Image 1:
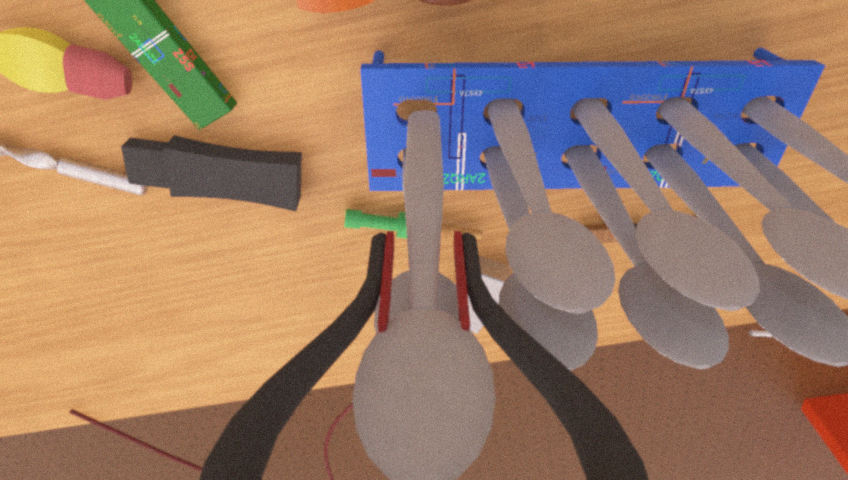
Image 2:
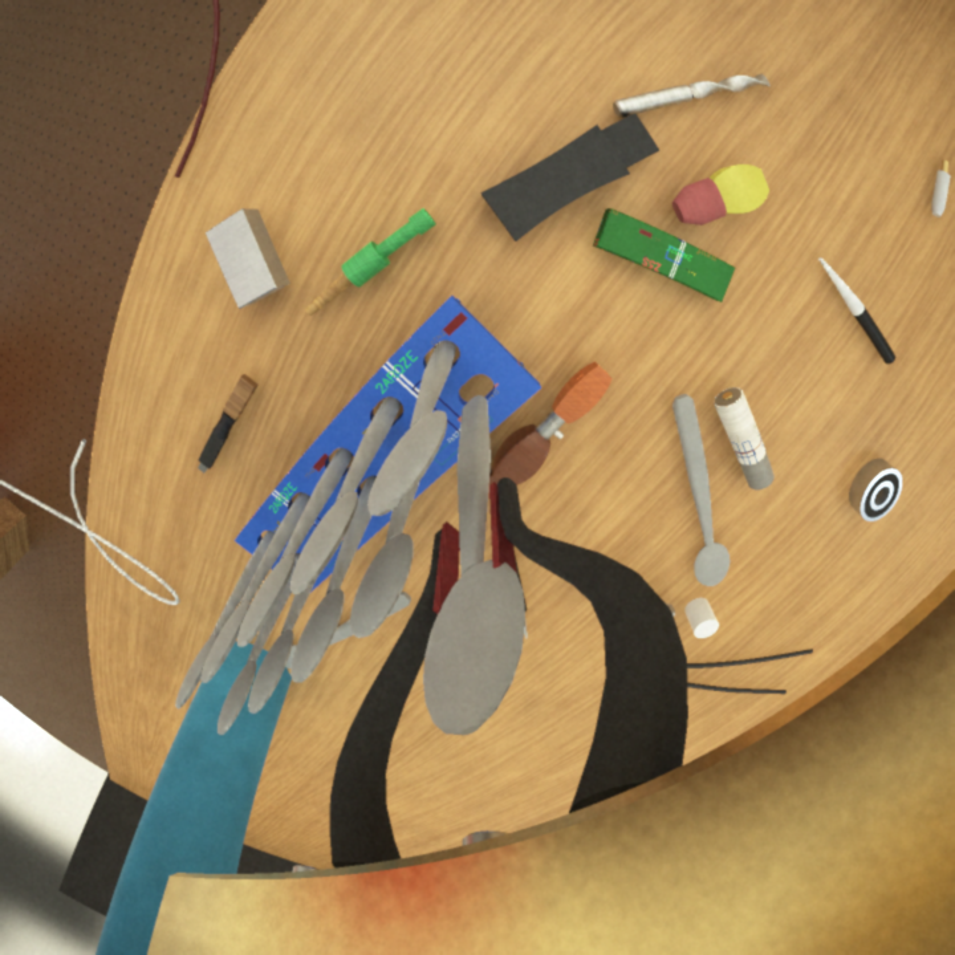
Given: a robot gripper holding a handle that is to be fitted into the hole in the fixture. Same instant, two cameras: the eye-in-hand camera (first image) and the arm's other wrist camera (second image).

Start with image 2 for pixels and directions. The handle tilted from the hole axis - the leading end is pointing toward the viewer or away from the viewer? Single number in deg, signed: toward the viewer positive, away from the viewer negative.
-1.0
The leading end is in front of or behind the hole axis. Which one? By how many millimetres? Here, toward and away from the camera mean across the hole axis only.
Behind, 4 mm
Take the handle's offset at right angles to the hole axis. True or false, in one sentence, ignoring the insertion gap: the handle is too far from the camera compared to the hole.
True, it is too far from the camera.
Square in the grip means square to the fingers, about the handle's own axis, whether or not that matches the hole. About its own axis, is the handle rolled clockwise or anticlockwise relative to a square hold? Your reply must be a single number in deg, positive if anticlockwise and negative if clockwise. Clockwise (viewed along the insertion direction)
1.9
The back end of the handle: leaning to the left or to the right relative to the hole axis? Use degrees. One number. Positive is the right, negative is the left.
0.9
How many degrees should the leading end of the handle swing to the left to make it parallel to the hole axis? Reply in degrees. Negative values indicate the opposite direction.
-0.9
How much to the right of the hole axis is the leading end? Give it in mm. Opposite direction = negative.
0
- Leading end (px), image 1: [423, 115]
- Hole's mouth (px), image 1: [416, 113]
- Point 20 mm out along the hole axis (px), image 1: [417, 134]
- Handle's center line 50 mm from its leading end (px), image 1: [423, 177]
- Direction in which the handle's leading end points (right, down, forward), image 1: [0.00, -0.60, 0.80]
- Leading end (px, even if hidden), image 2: [474, 404]
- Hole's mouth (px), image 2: [476, 391]
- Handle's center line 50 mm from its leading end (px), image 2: [473, 454]
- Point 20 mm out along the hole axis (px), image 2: [475, 407]
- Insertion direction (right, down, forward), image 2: [0.02, -0.49, 0.87]
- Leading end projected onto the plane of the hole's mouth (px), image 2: [475, 398]
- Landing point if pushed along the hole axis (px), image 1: [423, 108]
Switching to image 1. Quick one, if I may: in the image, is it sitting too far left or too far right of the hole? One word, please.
right
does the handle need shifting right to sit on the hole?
no
